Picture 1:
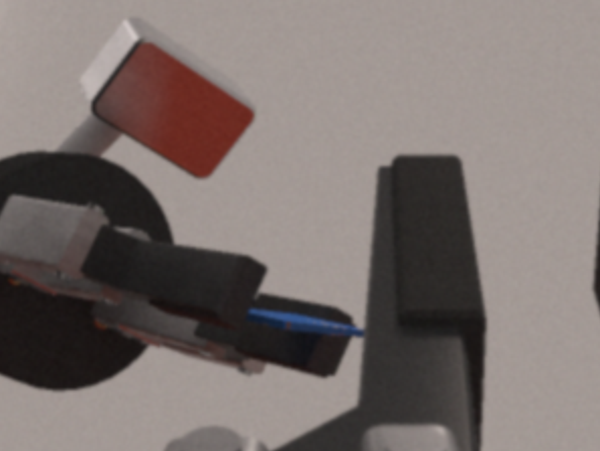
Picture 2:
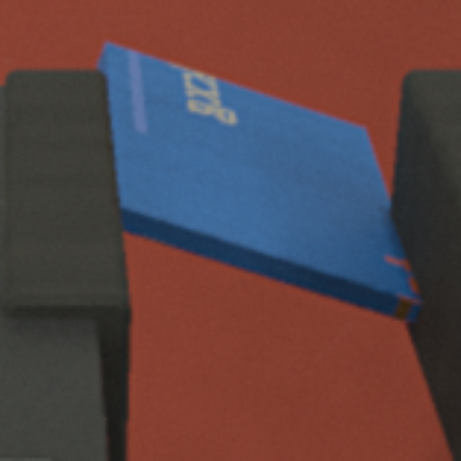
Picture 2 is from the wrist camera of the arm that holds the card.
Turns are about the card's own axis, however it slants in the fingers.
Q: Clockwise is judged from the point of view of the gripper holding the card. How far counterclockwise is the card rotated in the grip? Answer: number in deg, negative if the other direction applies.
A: -19
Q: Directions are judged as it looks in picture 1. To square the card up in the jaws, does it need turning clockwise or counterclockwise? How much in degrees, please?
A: clockwise, 19°
